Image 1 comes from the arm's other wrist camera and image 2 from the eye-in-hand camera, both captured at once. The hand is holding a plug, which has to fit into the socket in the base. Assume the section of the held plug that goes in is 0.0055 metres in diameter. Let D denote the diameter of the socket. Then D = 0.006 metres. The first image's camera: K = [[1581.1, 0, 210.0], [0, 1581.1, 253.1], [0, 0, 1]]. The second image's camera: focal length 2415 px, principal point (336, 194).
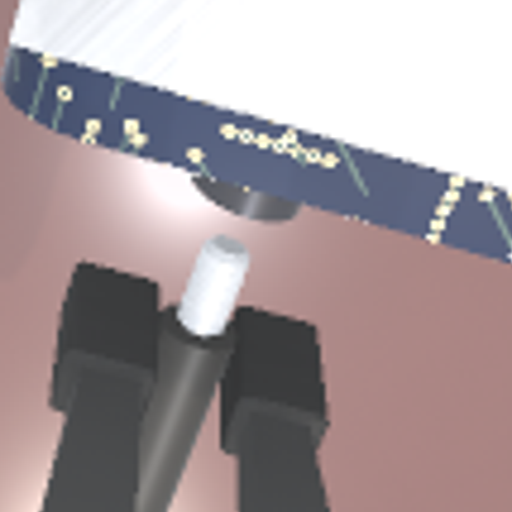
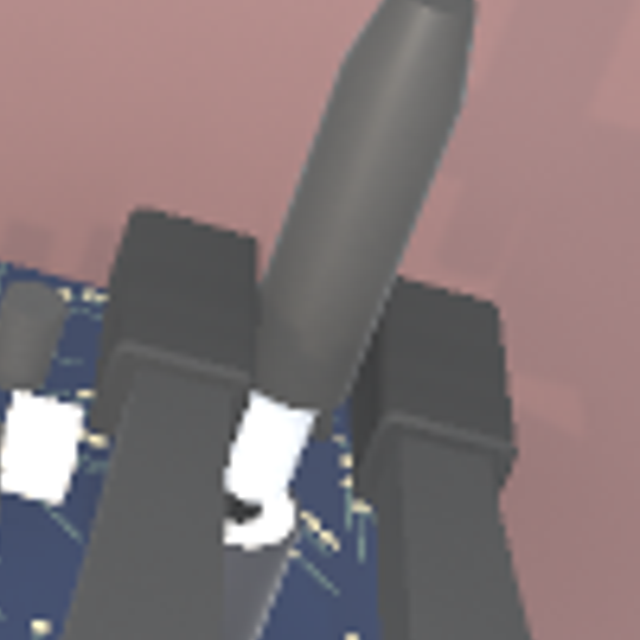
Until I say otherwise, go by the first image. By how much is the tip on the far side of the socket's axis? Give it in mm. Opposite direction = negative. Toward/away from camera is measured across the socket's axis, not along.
-4.3

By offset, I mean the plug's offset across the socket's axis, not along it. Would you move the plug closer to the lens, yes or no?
No

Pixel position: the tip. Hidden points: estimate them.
(229, 245)

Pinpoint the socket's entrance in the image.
(245, 190)

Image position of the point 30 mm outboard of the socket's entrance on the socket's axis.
(164, 403)

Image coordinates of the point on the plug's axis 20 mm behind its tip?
(174, 389)

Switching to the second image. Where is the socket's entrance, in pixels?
(227, 499)

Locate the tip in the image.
(248, 486)

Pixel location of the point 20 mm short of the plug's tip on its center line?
(328, 276)

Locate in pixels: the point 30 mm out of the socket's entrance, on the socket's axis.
(345, 187)

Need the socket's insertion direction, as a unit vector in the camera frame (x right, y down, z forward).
[-0.31, 0.82, 0.47]

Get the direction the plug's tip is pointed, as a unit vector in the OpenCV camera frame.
[-0.31, 0.82, 0.47]

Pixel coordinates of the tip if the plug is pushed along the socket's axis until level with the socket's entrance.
(230, 534)

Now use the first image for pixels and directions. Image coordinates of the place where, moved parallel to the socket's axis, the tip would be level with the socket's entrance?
(243, 208)
